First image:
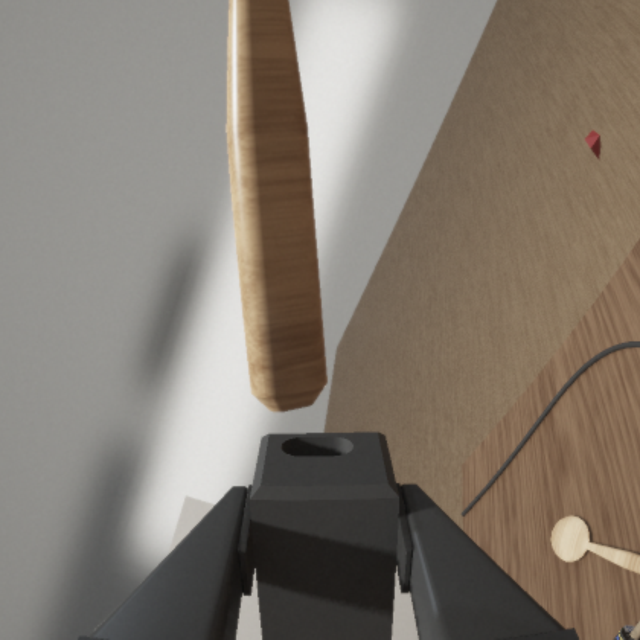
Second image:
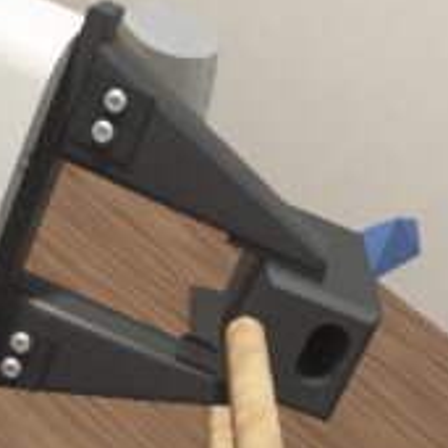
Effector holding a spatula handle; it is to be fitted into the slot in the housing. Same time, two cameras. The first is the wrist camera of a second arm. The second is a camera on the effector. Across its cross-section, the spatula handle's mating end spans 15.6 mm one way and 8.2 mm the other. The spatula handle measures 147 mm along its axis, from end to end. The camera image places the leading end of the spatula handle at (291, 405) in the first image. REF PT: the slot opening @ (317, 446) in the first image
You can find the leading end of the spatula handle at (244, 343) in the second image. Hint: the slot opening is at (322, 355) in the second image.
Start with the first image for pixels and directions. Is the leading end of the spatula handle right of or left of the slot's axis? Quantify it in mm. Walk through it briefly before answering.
Leading end at (291, 405), slot at (317, 446)
Gap along the axis ≈ 20.9 mm
Pushed straight in, it lands at (294, 494)
Its miss has a component of 23.7 px left
Scale that way ≈ 4.42 px/mm
Offset = 23.7 / 4.42 = 5.4 mm
Answer: Left, 5.4 mm
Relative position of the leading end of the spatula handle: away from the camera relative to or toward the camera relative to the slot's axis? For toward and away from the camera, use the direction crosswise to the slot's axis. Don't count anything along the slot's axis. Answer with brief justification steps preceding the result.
The first image: leading end at (291, 405), slot at (317, 446)
The second image: leading end at (244, 343), slot at (322, 355)
Let g be the gap along the axis, d the offset away from the first image's camera, and s the offset to the right in the first image
s ≈ -5.4 mm
In the first image it looks 8.2 mm out along the axis: 0.88 g + 0.47 d + 0.01 s = 8.2
In the second image it looks -16.7 mm across the axis (right is positive): 0.88 d - 0.47 s = -16.7
Solving: g = 21.1 mm, d = -21.9 mm
Answer: Toward
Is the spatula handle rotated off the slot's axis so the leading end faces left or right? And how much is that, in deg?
Right, 3°
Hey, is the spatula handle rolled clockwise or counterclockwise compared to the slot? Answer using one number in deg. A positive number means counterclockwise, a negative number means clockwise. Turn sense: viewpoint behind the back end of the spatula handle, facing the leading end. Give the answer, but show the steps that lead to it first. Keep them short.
Across its leading end, its midline runs from (269, 410) to (312, 400)
Matched to the slot, that would run from (268, 406) to (314, 403)
So it's rolled about 24° counterclockwise
Answer: 24
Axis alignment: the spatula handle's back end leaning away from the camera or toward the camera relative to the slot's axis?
Away
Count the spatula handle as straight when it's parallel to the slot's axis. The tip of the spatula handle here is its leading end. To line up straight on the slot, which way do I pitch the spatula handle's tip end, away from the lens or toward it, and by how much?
Away from the lens, 3°
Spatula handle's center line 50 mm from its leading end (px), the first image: (269, 149)
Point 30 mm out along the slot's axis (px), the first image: (314, 329)
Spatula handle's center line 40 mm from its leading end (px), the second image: (254, 428)
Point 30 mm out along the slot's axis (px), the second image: (328, 415)
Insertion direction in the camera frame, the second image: [-0.01, -0.22, 0.98]
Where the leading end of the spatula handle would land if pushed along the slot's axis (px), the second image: (246, 306)
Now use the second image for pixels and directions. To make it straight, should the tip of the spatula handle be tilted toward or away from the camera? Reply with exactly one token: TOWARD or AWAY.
TOWARD
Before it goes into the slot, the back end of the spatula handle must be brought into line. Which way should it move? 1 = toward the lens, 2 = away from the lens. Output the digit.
2
